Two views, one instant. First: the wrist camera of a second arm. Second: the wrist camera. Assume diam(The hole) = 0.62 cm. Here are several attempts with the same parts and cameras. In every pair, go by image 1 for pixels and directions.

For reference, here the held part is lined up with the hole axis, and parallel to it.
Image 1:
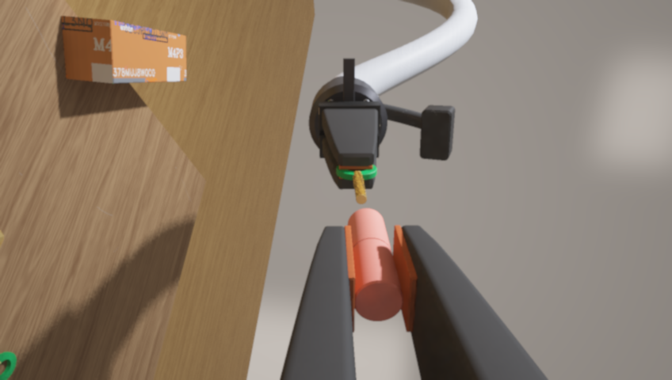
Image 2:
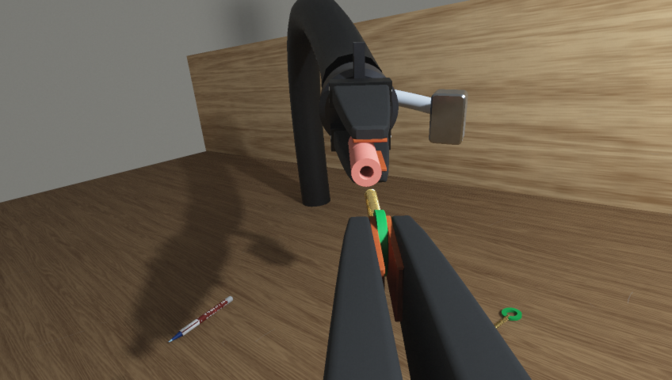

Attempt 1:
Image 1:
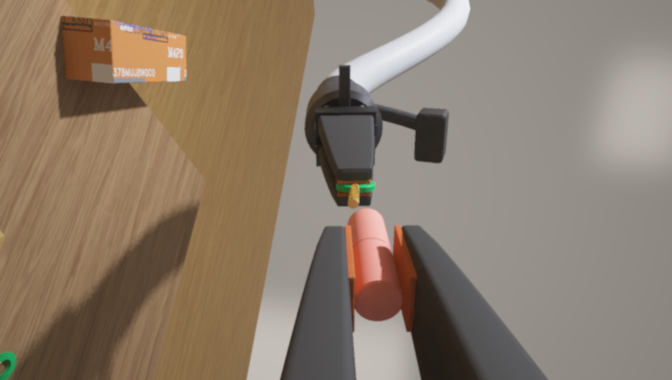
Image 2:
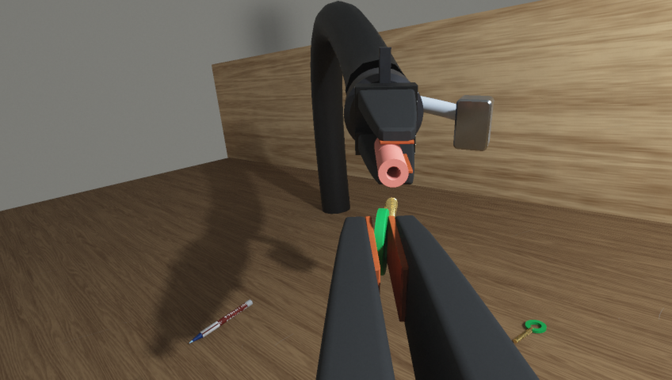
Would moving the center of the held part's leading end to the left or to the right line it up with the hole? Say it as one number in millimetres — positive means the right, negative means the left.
3.9

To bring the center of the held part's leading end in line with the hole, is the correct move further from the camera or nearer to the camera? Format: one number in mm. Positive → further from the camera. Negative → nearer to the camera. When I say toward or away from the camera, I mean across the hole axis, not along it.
-2.1

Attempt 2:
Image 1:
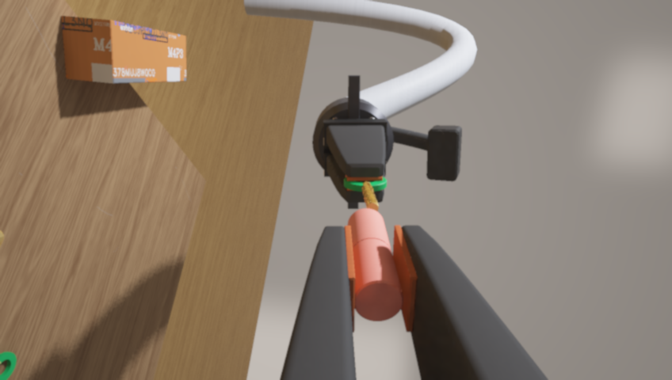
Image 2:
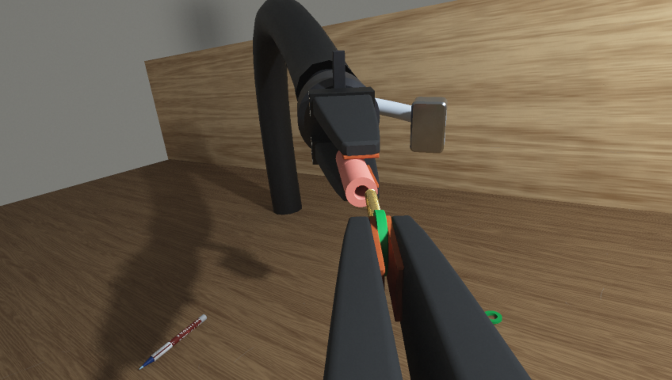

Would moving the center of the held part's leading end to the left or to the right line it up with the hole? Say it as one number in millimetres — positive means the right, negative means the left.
-4.0

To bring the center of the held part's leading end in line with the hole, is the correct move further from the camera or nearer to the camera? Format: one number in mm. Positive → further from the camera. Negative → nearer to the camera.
1.3

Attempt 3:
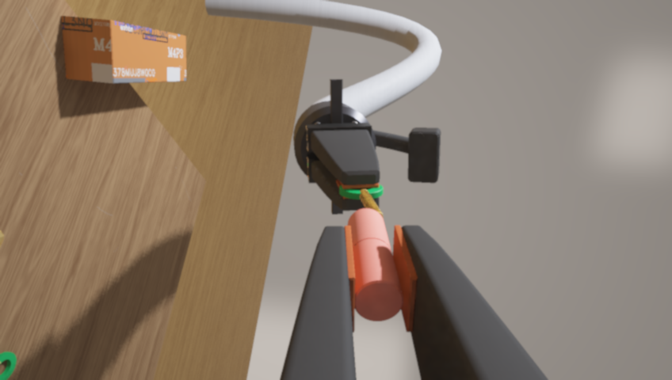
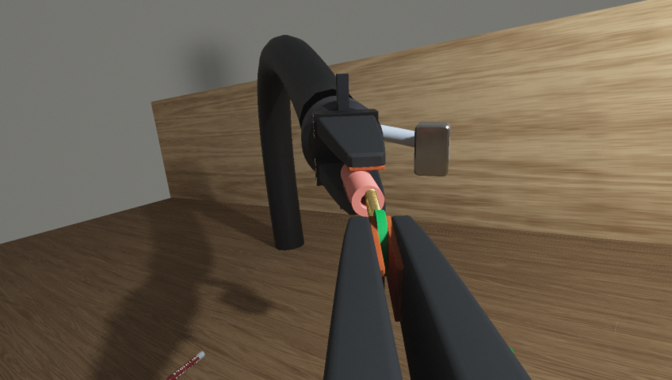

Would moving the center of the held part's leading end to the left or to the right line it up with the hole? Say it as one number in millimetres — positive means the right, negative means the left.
-5.1

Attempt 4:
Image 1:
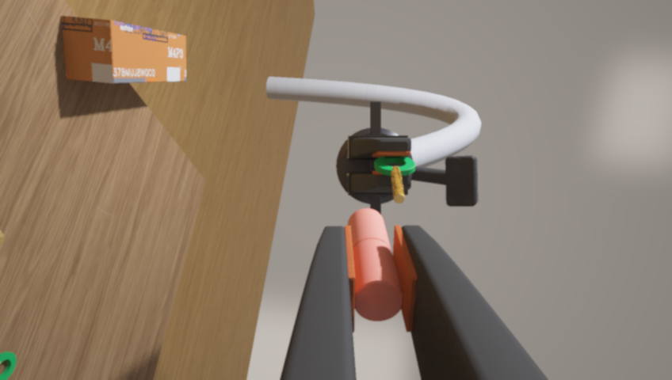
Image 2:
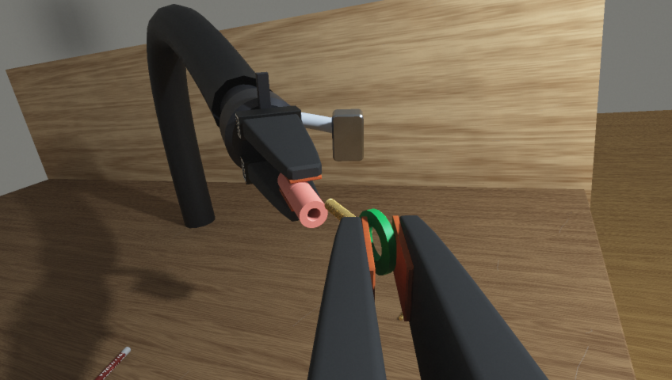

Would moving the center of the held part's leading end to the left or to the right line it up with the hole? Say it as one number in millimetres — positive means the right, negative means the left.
-16.1
